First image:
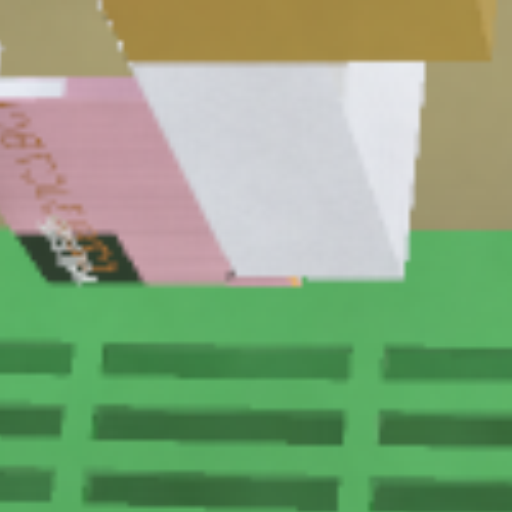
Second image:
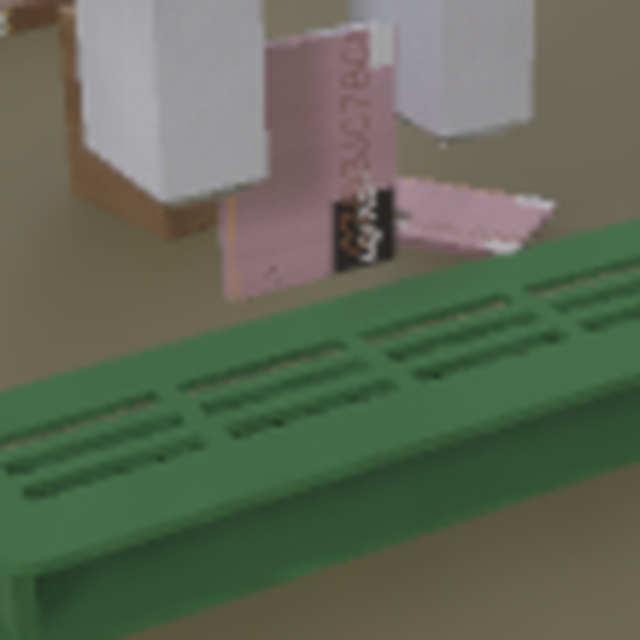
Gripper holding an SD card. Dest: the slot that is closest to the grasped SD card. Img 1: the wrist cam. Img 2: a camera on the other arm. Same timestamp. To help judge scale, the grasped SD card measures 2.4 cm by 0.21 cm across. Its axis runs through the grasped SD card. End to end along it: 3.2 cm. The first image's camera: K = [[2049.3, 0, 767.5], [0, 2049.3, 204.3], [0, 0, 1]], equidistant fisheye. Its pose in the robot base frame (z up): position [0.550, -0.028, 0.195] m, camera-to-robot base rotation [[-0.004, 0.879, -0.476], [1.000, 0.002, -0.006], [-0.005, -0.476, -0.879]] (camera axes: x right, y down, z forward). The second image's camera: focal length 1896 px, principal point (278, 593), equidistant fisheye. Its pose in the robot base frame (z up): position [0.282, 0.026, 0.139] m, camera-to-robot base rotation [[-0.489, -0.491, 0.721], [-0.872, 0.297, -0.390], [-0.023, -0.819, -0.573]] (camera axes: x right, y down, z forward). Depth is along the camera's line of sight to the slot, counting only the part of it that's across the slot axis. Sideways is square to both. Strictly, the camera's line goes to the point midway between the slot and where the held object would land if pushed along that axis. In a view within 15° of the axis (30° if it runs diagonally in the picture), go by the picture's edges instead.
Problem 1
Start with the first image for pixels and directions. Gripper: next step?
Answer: It's lined up and straight, so push it straight in.

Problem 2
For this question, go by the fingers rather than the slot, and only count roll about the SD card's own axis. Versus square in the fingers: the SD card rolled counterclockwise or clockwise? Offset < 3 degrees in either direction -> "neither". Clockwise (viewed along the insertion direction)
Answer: neither
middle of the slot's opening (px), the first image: (224, 361)
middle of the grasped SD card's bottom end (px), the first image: (174, 275)
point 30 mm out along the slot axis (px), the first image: (141, 216)
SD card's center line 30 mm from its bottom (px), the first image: (77, 101)
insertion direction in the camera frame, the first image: [0.00, 0.48, 0.88]
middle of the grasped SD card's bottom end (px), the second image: (311, 277)
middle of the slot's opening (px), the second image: (313, 407)
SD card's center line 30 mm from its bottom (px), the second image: (307, 52)
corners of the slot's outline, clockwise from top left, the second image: (221, 427), (387, 377), (402, 388), (234, 439)
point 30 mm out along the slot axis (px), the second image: (309, 195)
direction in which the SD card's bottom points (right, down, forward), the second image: [0.02, 0.82, 0.57]
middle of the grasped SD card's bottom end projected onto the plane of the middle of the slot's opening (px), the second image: (313, 407)
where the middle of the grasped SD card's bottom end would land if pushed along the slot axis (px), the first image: (224, 361)
